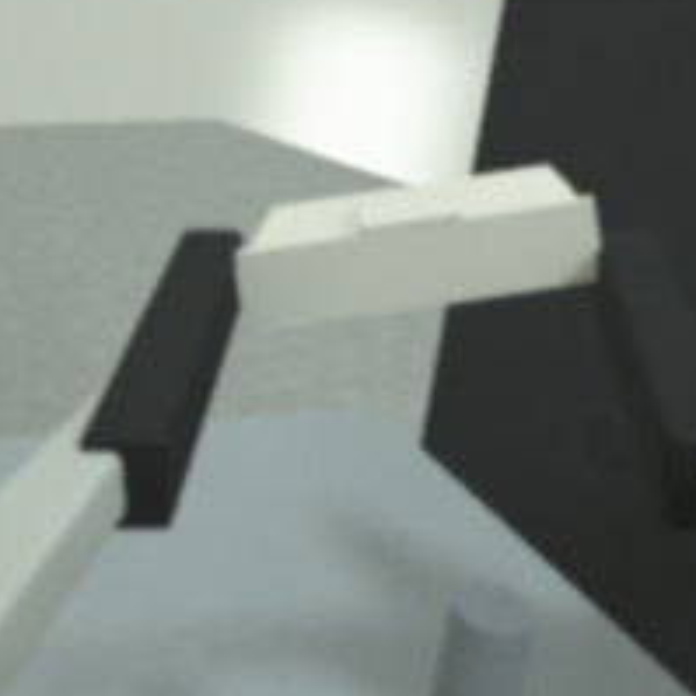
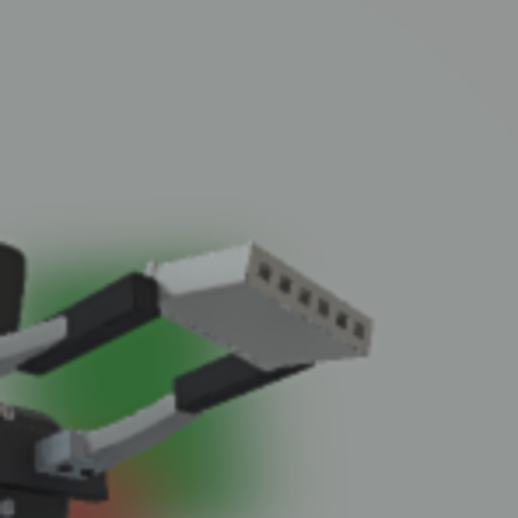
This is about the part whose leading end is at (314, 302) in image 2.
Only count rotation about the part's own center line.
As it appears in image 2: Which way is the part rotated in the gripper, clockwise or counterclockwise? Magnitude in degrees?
Clockwise, 9 degrees
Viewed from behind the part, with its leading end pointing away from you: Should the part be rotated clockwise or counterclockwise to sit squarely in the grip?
Clockwise
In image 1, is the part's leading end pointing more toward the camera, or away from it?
Away
